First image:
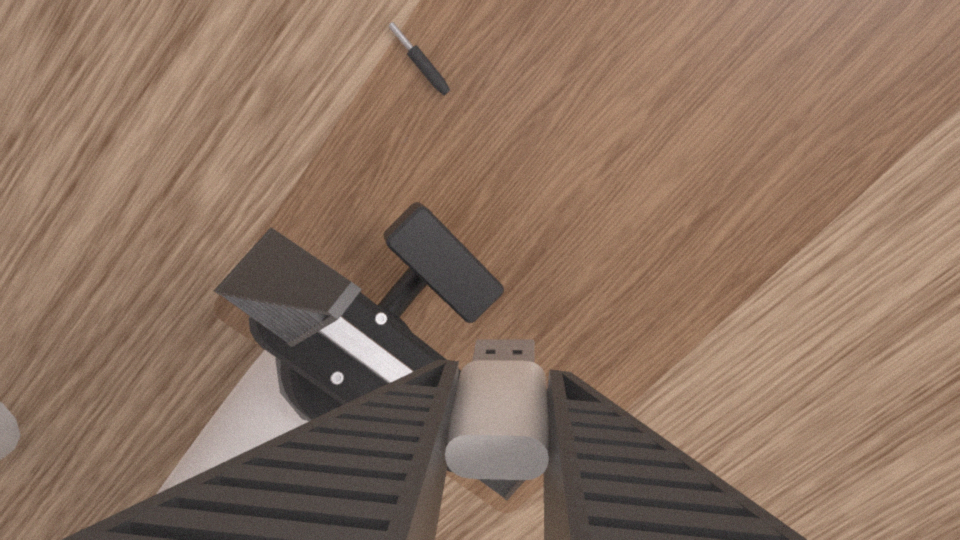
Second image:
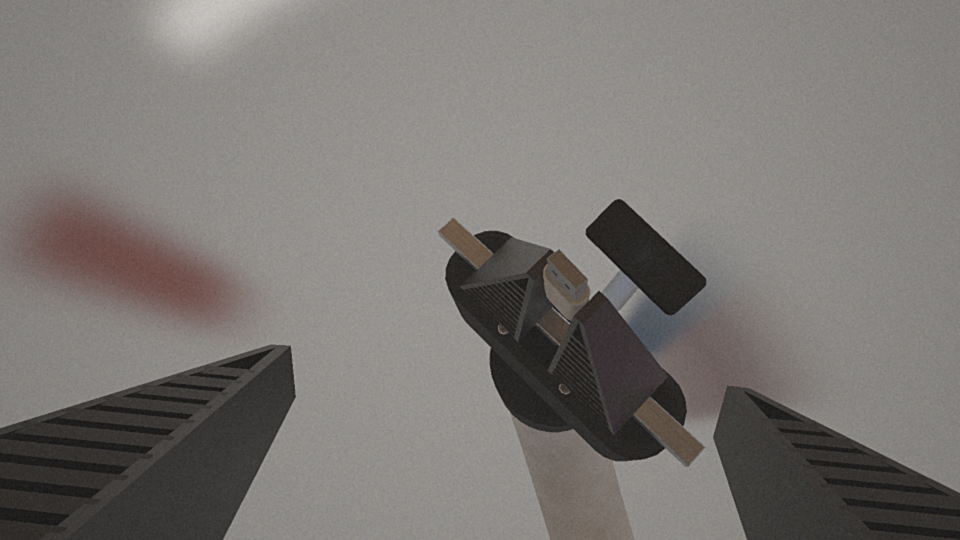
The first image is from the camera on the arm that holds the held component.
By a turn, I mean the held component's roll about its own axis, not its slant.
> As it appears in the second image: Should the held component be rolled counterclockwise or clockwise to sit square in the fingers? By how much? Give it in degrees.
Counterclockwise, 5 deg

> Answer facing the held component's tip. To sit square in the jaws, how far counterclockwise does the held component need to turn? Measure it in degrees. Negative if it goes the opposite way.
5
